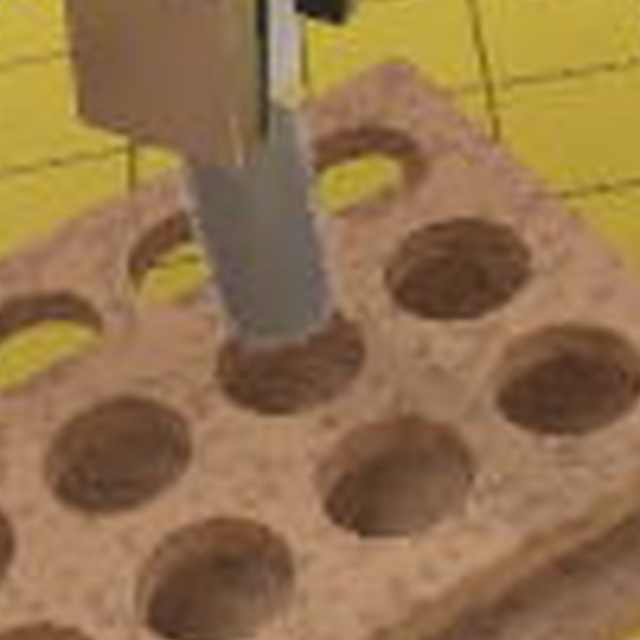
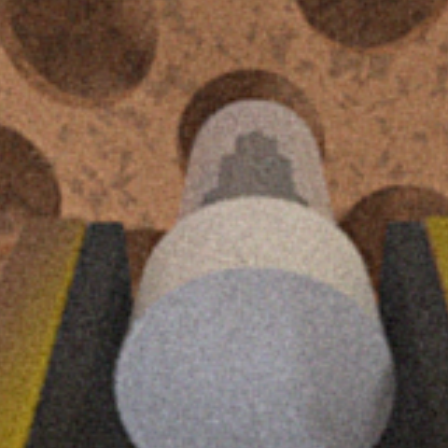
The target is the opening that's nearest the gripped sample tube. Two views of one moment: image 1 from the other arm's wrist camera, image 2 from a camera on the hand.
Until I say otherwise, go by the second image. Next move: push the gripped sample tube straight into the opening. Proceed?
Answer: Yes. It's lined up and straight, so slide it straight in.
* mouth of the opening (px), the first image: (290, 358)
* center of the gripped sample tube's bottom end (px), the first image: (279, 309)
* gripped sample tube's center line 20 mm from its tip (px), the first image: (250, 189)
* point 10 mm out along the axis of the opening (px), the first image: (276, 302)
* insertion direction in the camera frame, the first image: [0.02, 0.62, 0.78]
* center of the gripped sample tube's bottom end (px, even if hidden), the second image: (255, 164)
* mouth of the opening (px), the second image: (250, 148)
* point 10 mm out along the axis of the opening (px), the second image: (249, 172)
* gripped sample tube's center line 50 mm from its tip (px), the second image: (255, 381)
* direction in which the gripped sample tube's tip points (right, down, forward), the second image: [0.00, -0.55, 0.83]
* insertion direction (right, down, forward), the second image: [0.01, -0.56, 0.83]
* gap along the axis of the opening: 8 mm
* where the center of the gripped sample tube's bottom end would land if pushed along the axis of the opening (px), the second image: (255, 145)
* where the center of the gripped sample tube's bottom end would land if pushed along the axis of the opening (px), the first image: (290, 354)
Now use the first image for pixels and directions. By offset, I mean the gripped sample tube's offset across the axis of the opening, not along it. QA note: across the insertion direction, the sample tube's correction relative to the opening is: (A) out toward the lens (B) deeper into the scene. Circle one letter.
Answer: A
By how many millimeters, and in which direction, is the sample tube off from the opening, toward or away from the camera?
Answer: 1 mm away from the camera
